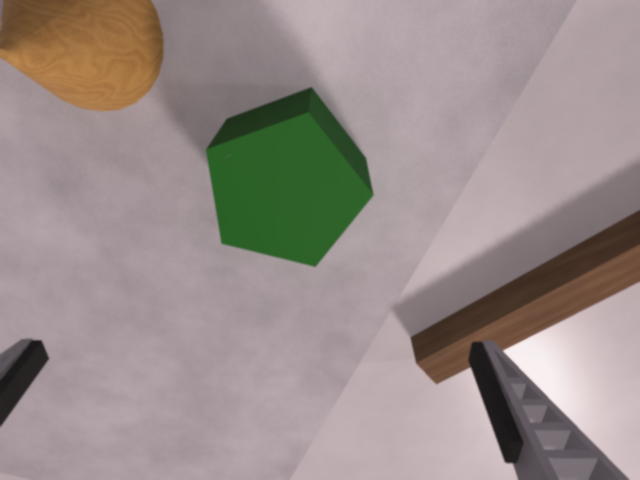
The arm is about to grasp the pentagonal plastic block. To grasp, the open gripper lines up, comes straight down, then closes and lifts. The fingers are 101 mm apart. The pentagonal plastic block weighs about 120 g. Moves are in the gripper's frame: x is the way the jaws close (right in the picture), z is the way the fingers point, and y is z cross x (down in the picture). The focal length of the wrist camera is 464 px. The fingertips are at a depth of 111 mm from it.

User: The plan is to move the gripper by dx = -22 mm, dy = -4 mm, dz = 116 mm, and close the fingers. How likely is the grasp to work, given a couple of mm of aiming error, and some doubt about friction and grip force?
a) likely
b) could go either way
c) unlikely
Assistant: c

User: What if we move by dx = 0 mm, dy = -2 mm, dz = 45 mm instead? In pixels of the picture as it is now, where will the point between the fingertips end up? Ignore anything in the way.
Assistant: [274, 243]

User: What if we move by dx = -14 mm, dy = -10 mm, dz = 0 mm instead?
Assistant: [192, 317]

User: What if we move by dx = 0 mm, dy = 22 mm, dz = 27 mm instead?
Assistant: [273, 339]

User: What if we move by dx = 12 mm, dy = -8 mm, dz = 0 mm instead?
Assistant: [306, 323]

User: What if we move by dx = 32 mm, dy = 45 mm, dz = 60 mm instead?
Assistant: [366, 326]

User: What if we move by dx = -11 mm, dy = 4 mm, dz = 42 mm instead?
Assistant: [238, 265]

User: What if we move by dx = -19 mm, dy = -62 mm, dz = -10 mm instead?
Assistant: [92, 96]
